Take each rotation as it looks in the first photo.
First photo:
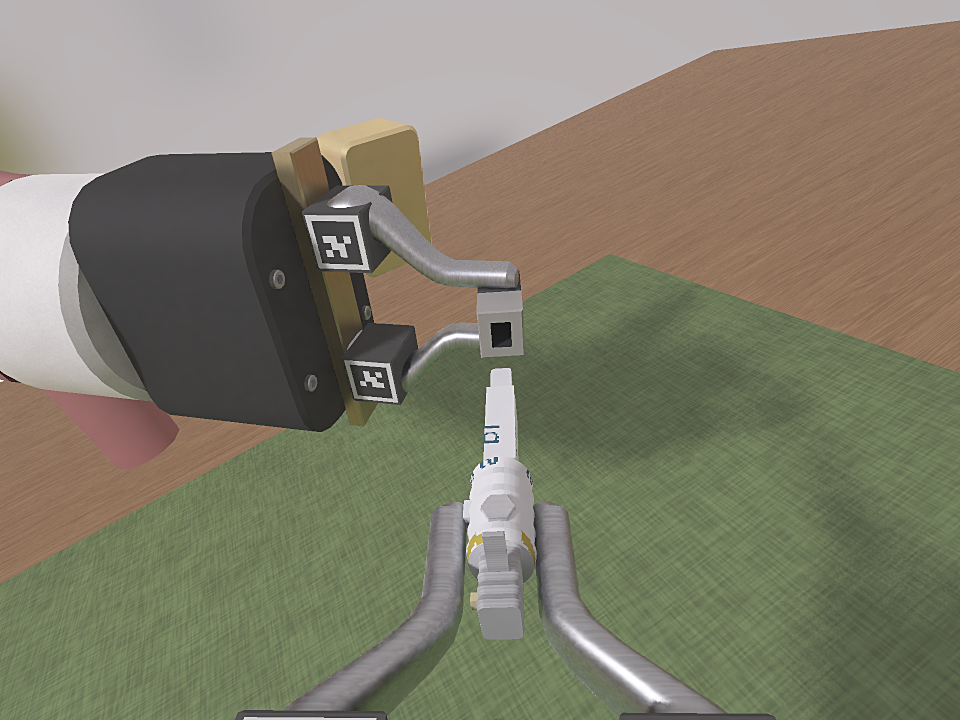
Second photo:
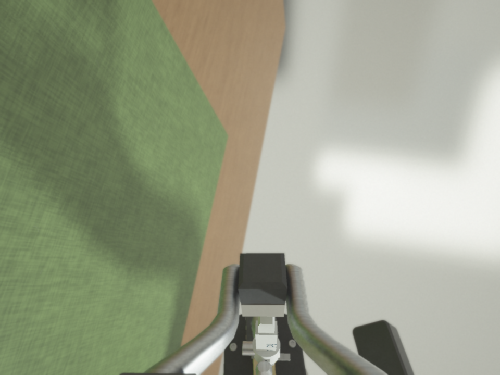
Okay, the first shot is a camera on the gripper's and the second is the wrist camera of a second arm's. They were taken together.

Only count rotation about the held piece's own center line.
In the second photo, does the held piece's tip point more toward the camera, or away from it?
Toward
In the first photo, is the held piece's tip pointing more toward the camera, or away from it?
Away
